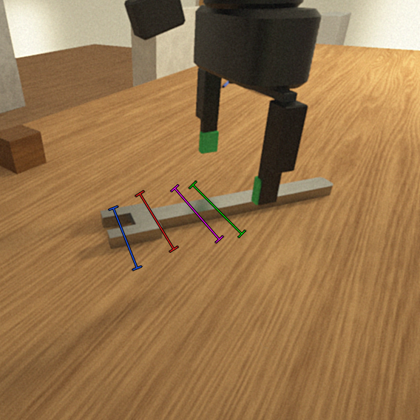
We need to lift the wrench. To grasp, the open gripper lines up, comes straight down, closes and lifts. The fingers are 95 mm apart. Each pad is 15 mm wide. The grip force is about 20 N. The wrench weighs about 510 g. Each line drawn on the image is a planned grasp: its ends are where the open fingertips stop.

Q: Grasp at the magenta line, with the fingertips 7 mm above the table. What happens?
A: It's held firmly, and lifts cleanly.
